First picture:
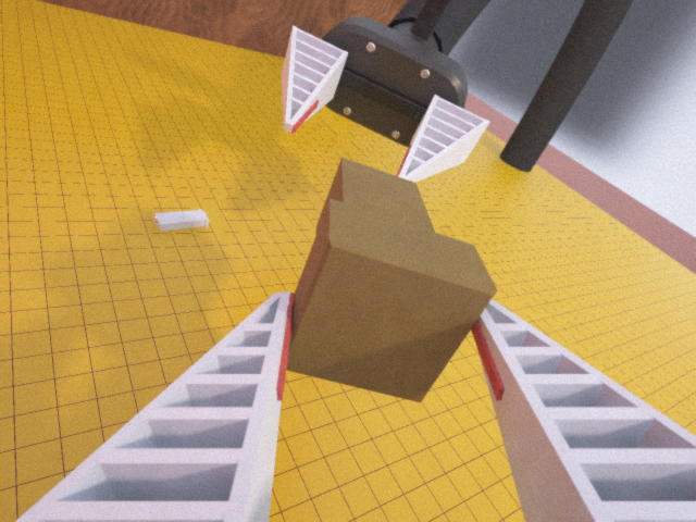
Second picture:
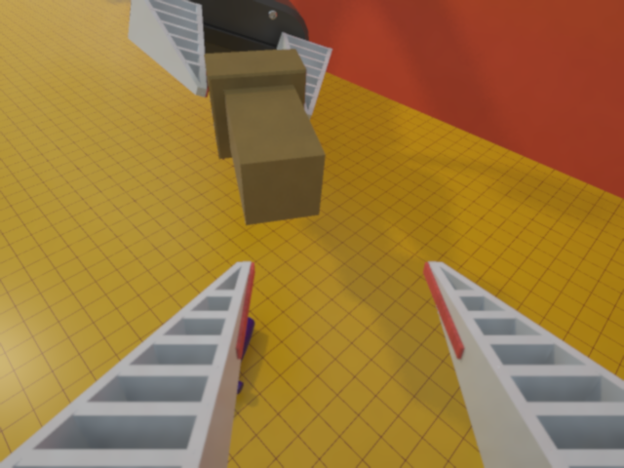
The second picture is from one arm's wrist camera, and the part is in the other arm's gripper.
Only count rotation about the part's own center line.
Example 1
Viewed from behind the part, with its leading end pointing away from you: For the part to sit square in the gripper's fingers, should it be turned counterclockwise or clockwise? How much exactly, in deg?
Counterclockwise, 20 degrees
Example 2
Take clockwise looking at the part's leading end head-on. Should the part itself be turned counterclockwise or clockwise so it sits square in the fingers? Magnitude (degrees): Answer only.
Clockwise, 20 degrees
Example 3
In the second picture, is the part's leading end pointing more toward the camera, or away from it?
Toward
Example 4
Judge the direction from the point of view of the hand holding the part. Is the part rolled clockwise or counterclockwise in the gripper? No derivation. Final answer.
Clockwise
